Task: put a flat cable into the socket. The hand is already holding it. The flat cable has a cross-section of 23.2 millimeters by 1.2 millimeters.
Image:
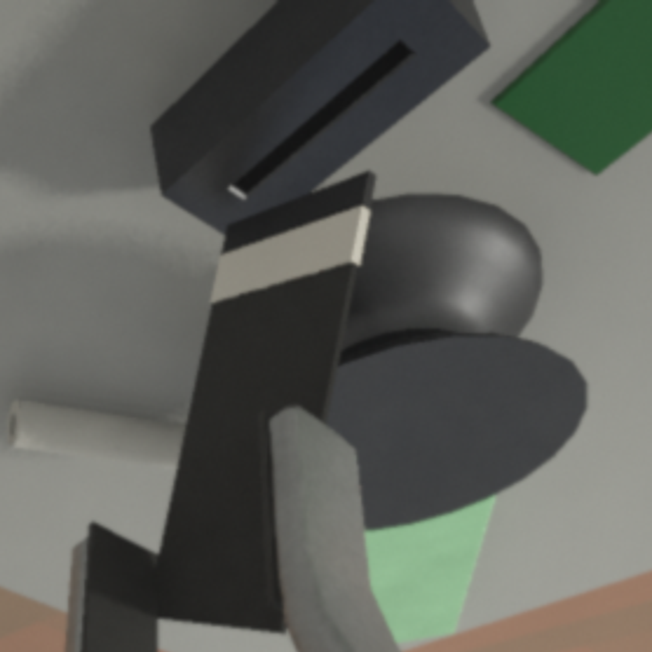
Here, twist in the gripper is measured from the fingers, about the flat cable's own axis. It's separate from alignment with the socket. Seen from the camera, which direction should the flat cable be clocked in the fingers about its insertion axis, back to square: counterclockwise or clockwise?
clockwise
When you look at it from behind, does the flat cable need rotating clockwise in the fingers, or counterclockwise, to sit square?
clockwise
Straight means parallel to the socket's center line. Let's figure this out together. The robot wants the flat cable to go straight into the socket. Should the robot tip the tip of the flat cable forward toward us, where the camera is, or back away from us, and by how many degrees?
Back away from us, 13 degrees.
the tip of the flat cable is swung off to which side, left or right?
right
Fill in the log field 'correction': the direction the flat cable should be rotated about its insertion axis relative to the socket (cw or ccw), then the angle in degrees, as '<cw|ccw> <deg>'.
cw 6
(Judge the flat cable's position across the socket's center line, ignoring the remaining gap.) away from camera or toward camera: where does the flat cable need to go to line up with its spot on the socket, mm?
toward camera, 2.8 mm
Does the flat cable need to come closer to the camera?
Yes.
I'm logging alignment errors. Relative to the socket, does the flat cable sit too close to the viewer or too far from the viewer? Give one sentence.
It sits too far from the viewer.
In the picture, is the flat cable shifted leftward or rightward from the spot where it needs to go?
It's shifted leftward.
